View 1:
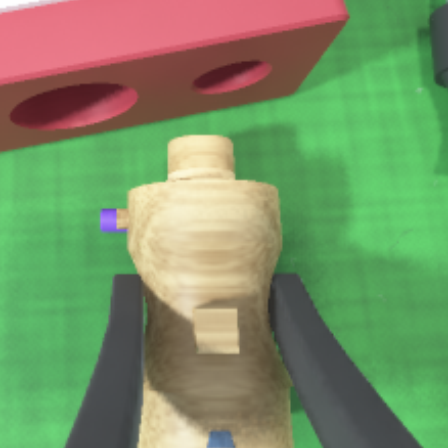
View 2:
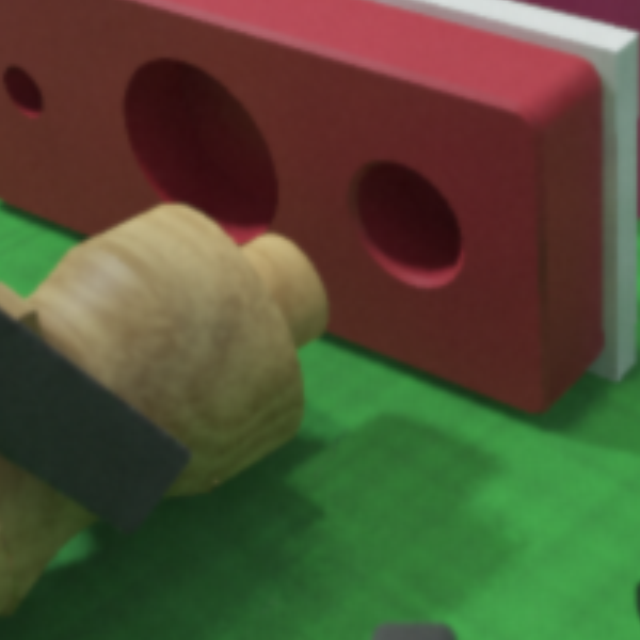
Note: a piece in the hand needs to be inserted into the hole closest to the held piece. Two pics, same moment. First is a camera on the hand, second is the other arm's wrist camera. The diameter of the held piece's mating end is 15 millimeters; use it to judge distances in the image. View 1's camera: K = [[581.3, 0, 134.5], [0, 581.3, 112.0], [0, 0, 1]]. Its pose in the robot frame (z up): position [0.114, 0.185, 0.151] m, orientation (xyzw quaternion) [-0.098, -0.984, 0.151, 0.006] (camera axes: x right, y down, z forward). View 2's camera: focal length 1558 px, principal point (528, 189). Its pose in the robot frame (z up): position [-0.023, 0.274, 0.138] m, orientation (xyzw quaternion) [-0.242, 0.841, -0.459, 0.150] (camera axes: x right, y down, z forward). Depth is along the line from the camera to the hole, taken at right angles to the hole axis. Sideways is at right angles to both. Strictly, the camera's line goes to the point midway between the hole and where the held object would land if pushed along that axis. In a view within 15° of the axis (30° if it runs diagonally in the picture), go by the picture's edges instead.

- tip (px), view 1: (199, 142)
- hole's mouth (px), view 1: (230, 78)
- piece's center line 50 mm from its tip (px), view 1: (209, 379)
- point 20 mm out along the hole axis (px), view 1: (253, 162)
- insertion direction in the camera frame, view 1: [-0.19, -0.94, 0.30]
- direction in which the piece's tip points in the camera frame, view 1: [0.00, -0.95, 0.30]
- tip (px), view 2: (292, 285)
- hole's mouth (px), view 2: (404, 224)
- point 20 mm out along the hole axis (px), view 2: (305, 303)
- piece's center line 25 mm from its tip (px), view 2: (128, 376)
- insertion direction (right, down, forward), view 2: [0.54, -0.46, 0.70]
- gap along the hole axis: 12.1 mm
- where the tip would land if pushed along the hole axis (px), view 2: (351, 240)
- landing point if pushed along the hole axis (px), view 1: (188, 94)
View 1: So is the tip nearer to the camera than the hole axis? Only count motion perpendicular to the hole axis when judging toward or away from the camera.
no
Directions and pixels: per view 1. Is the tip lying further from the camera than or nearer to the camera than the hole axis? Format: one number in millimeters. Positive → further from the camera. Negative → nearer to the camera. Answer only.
4.0
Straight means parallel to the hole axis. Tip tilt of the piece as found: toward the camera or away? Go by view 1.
As found, the tip is tilted 2° away from the camera.
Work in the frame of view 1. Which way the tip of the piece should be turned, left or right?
It should be turned to the left.
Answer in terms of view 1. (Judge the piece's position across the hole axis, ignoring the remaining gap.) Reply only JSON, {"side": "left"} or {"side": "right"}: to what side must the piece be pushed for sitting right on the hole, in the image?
{"side": "right"}
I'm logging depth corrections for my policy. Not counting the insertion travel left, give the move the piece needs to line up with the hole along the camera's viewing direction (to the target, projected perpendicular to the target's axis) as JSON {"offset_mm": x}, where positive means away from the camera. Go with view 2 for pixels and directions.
{"offset_mm": -10.8}
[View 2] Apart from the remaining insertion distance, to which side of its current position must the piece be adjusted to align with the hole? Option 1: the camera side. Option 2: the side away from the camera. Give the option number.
1
